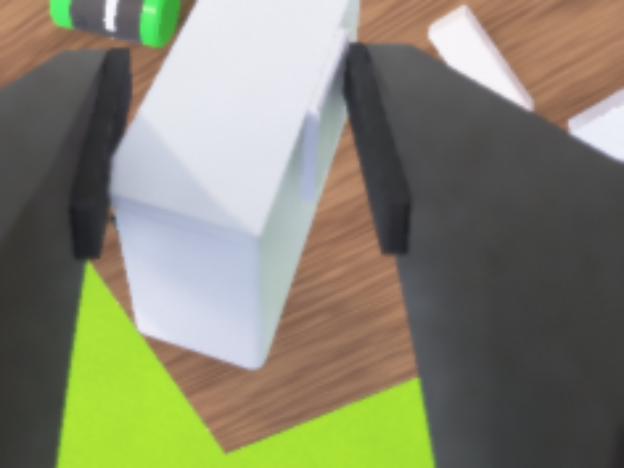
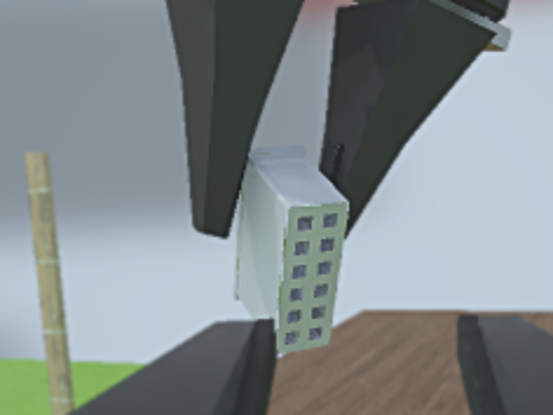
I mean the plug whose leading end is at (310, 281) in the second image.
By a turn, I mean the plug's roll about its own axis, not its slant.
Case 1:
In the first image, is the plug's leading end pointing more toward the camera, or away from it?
away
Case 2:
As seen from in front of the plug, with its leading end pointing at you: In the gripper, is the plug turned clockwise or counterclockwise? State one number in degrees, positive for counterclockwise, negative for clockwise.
+19.9
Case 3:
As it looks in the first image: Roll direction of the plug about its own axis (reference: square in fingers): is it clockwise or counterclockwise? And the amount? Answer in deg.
clockwise, 19.9°
